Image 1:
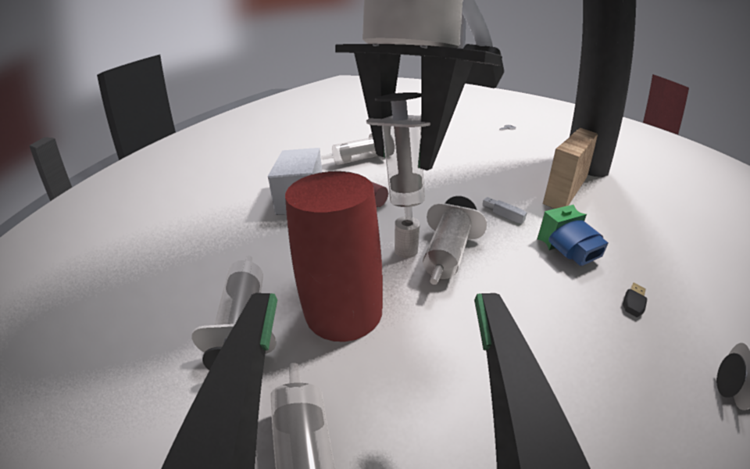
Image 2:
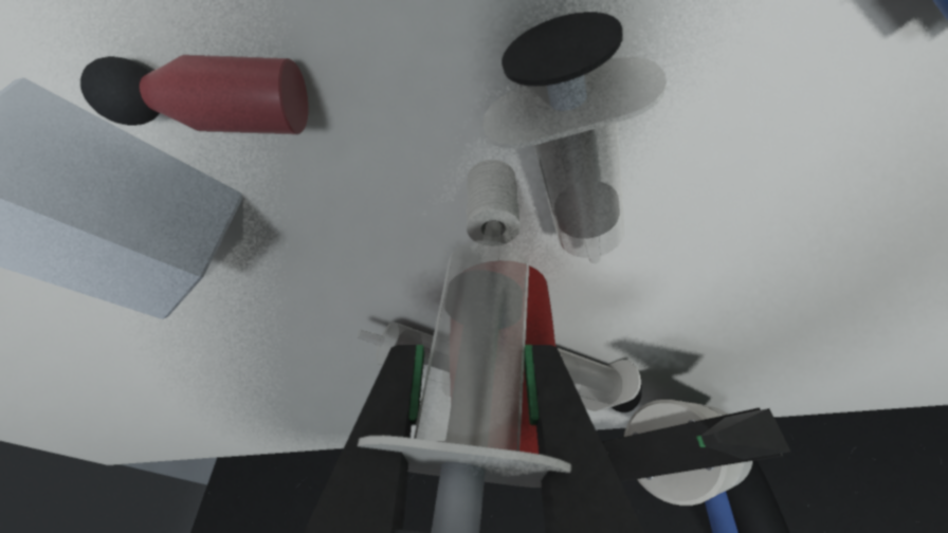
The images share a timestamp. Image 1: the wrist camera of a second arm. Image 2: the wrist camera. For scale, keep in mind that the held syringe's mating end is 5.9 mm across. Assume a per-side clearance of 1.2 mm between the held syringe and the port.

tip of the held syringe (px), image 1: [409, 221]
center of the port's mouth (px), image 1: [407, 222]
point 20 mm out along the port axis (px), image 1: [408, 197]
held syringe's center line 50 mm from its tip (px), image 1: [403, 152]
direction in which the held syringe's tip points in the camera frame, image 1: [0.11, 0.85, 0.51]
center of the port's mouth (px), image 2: [493, 228]
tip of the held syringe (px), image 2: [493, 225]
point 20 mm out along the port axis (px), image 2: [495, 278]
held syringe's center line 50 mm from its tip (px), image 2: [475, 371]
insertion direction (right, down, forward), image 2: [0.00, -0.79, 0.61]
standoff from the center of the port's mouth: 0 mm
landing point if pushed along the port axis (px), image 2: [493, 224]
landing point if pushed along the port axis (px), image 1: [409, 221]
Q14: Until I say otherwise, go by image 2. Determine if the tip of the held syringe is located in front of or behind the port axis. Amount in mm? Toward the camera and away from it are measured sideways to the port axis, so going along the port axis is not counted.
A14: in front, 2 mm
